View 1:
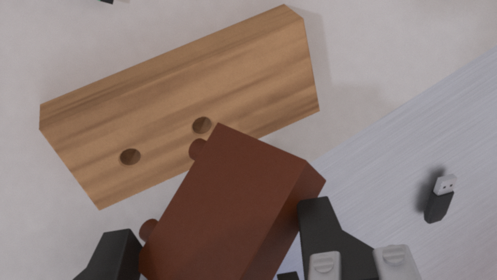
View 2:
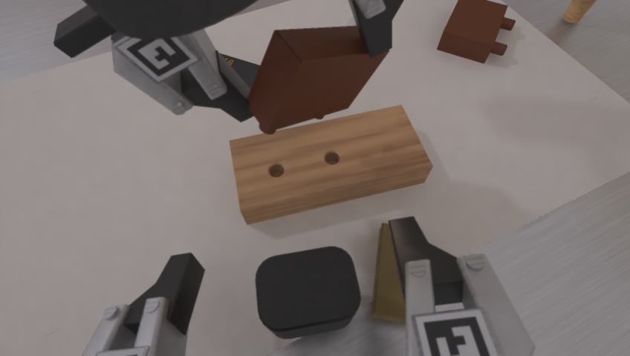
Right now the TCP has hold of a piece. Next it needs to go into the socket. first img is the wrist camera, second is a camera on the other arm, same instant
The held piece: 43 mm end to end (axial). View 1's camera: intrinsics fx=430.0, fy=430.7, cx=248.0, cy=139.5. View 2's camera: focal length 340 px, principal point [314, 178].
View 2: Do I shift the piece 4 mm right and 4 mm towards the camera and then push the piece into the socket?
No. Swing the piece's rear end 26.3° left and 3.6° towards the camera, pivoting on its leading end. Twist it 24.1° clockwise, as seen from its rear end. Then make that move, and push it straight in.
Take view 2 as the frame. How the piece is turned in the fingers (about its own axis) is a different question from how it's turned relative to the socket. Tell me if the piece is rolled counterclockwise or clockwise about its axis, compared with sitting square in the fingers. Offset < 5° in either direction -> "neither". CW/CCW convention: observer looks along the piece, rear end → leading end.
counterclockwise
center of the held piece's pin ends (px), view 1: [172, 187]
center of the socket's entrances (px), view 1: [167, 142]
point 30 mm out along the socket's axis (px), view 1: [185, 192]
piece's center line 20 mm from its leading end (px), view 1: [213, 214]
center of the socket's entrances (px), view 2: [304, 163]
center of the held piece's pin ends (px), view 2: [293, 120]
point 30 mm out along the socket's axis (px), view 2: [301, 127]
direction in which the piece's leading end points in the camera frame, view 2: [-0.43, 0.54, 0.73]
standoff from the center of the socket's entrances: 30 mm
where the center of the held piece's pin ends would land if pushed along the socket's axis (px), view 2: [297, 158]
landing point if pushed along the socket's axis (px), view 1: [155, 137]
